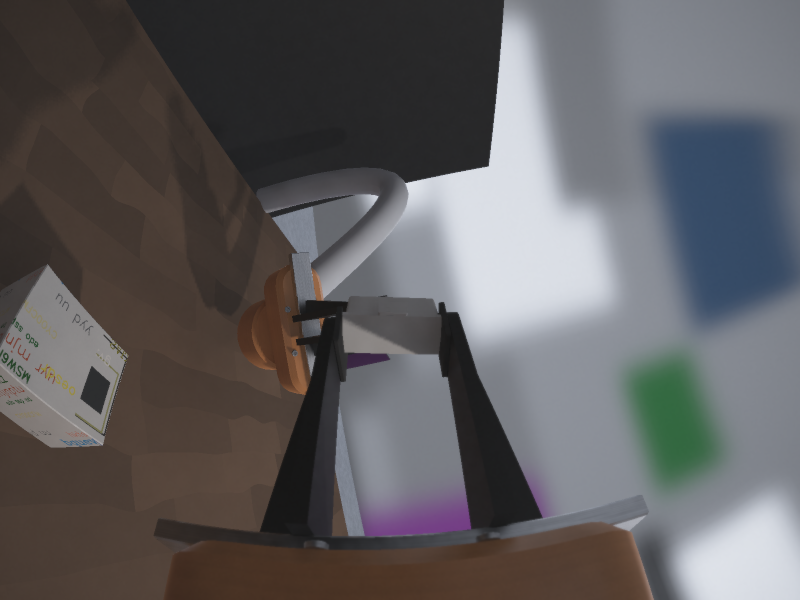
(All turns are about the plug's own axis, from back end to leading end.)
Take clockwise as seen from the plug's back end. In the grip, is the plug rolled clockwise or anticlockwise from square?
clockwise

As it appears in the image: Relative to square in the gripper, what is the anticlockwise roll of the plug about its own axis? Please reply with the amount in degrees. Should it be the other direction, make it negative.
-4
